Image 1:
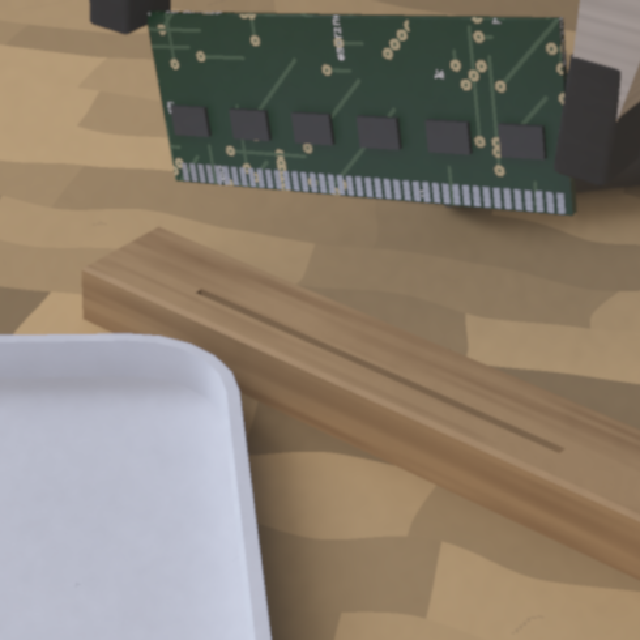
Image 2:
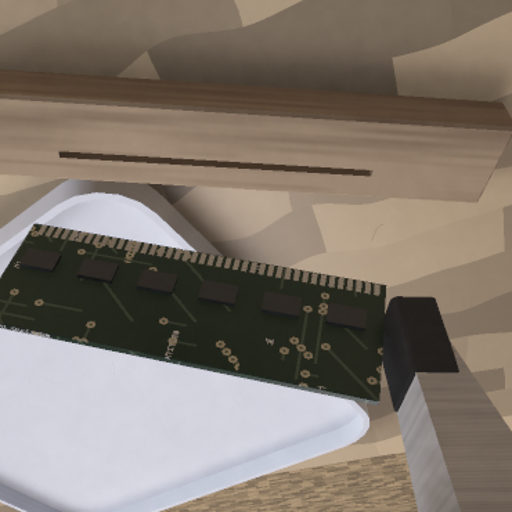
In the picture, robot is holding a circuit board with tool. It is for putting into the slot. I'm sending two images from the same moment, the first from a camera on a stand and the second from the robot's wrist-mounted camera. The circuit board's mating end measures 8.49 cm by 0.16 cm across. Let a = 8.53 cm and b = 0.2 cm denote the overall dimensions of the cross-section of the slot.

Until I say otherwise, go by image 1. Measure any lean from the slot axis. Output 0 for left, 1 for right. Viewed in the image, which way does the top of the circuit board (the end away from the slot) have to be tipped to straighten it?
1
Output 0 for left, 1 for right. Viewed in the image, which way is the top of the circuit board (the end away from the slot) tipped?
0
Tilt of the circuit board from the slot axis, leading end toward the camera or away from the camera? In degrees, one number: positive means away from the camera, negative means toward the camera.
-7.4
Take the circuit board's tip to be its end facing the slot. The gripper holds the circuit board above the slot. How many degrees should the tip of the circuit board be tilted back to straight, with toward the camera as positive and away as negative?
-7.4°
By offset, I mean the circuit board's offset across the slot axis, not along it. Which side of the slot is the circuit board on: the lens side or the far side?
the far side
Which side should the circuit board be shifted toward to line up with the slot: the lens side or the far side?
the lens side
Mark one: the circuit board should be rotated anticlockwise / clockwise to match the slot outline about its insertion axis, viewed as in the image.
clockwise
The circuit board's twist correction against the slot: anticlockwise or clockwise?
The twist correction is clockwise.
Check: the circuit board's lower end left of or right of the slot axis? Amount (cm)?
left, 0.4 cm
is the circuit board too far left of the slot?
yes
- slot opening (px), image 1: (369, 365)
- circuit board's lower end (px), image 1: (361, 196)
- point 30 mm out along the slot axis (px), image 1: (381, 227)
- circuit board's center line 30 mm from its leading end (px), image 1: (339, 32)
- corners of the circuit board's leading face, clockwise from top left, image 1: (183, 182), (188, 179), (566, 212), (561, 215)
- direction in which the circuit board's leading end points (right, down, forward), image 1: [0.15, 0.87, 0.47]
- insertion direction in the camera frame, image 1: [-0.03, 0.80, 0.59]
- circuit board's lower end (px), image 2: (202, 254)
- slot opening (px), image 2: (217, 164)
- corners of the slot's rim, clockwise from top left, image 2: (64, 151), (367, 169), (365, 176), (65, 158)
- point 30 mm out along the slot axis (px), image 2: (220, 237)
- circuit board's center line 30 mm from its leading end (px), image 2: (170, 349)
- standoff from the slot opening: 3.5 cm
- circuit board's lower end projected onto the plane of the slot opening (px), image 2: (201, 166)
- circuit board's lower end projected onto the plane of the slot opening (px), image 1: (348, 360)
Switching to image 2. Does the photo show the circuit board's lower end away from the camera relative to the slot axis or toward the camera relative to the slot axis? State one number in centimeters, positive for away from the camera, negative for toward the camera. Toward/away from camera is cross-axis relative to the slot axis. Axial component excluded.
0.0
